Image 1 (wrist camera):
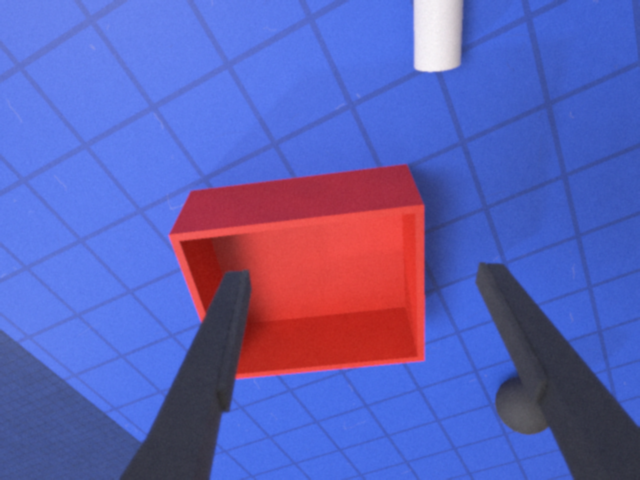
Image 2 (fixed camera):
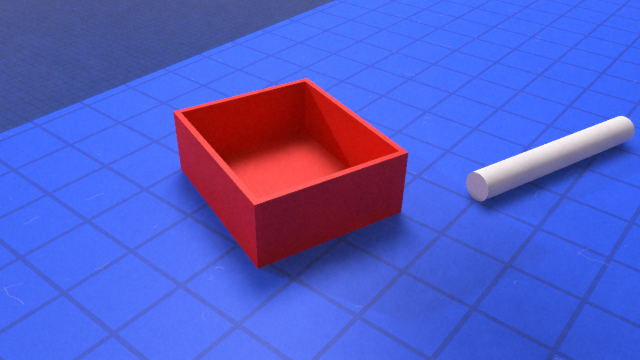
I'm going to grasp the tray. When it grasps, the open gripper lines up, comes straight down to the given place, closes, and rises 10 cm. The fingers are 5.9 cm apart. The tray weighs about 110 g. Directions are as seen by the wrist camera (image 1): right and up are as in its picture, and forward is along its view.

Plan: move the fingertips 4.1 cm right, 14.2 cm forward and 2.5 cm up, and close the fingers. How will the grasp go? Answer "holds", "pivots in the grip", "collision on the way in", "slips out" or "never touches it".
holds

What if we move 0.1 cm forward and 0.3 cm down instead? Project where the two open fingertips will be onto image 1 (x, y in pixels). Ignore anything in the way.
(251, 287) and (474, 281)

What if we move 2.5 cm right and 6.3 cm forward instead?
(337, 265) and (484, 260)
